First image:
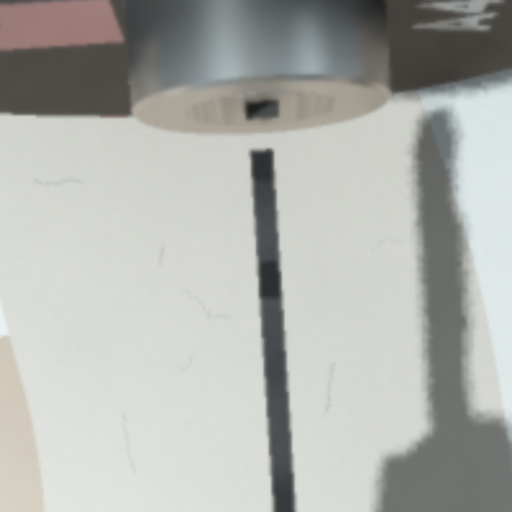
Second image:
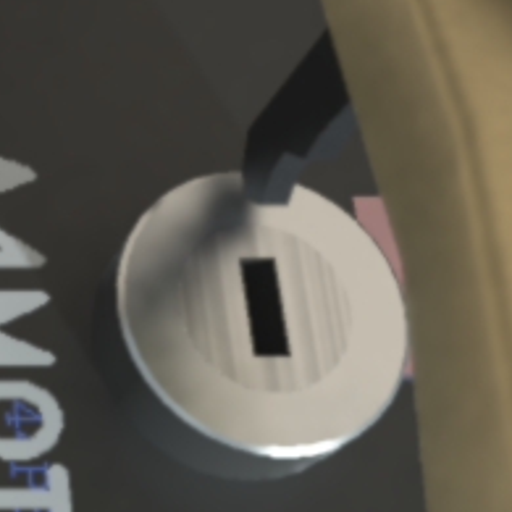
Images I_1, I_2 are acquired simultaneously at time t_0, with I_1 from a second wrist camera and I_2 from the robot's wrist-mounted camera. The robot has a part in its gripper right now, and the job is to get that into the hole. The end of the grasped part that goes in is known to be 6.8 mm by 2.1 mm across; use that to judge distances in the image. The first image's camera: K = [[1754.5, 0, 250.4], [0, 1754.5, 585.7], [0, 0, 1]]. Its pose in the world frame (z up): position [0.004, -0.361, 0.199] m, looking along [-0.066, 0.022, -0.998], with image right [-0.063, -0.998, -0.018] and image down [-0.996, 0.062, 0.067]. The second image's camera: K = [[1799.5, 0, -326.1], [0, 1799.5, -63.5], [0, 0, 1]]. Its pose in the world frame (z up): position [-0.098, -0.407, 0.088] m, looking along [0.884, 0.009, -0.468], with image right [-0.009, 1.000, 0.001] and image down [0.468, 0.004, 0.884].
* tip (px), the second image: [256, 185]
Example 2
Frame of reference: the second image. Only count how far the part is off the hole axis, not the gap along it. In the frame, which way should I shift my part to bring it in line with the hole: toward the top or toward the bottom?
bottom
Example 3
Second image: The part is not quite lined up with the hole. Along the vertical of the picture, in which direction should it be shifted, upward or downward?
Downward
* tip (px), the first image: [261, 151]
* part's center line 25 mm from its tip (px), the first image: [279, 433]
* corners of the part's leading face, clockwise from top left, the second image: [241, 172], [268, 172], [272, 198], [245, 198]
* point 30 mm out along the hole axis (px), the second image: [413, 164]
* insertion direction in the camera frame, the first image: [-0.06, -1.00, -0.07]
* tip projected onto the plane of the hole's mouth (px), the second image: [249, 193]
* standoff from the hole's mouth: 2 mm
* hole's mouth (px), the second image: [264, 306]
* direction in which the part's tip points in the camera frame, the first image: [-0.07, -1.00, -0.06]
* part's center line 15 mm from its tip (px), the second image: [320, 110]
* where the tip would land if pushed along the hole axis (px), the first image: [260, 130]
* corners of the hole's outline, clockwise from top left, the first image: [243, 101], [278, 98], [278, 117], [245, 119]
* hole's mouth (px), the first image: [261, 109]
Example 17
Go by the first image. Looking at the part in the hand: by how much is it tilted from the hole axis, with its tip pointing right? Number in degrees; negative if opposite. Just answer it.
0
